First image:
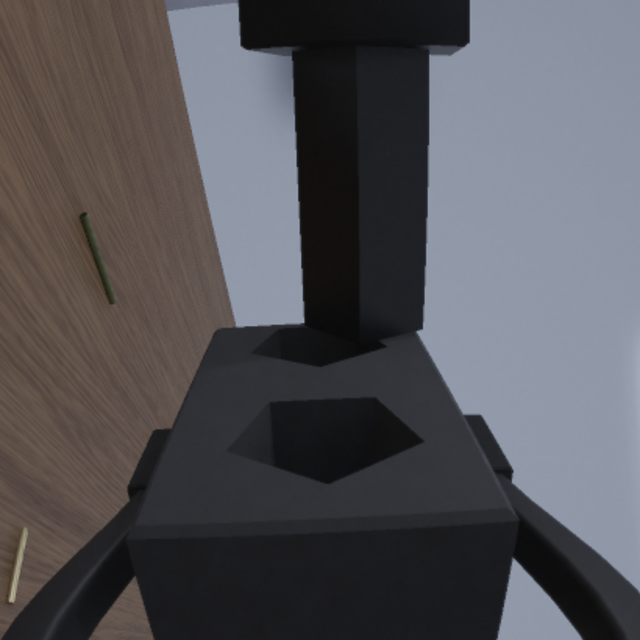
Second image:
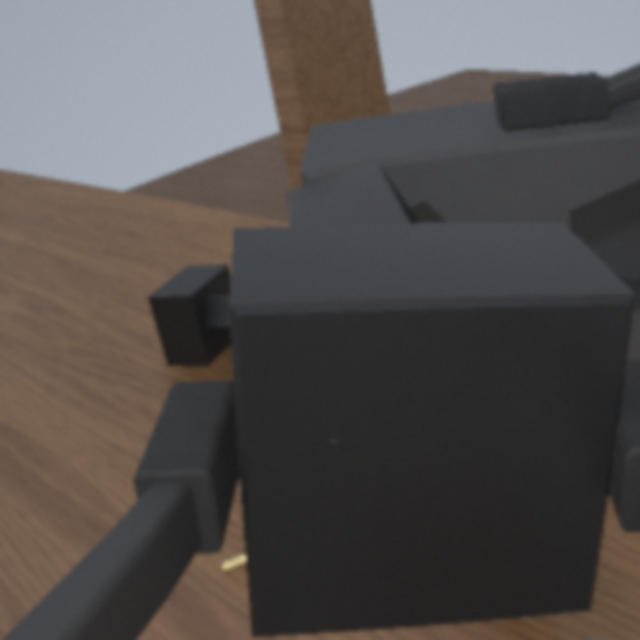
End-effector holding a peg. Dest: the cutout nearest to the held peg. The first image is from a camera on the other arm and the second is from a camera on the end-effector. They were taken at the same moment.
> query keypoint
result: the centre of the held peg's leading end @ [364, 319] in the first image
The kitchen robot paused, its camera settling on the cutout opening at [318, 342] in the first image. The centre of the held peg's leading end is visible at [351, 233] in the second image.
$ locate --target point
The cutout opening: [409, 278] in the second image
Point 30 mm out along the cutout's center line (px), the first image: [313, 235]
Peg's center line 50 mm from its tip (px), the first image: [363, 149]
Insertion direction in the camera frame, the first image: [0.04, 0.88, 0.48]
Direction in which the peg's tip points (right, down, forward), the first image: [0.03, 0.82, 0.57]
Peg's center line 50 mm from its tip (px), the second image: [377, 311]
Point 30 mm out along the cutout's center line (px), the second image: [415, 327]
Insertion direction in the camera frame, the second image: [-0.06, -0.47, 0.88]
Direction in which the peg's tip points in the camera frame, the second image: [-0.16, -0.45, 0.88]
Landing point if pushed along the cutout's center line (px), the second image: [351, 230]
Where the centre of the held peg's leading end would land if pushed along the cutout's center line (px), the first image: [364, 328]

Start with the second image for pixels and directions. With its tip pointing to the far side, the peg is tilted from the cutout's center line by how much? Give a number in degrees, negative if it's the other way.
1

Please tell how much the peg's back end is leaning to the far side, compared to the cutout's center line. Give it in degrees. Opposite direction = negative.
-1

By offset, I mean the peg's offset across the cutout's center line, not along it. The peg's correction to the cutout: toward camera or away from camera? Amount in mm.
Away from camera, 13 mm.

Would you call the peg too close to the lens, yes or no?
Yes

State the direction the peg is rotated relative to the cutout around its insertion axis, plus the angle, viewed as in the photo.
clockwise, 9°

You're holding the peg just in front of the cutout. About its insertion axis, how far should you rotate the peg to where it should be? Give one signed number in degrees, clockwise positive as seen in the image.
-9°
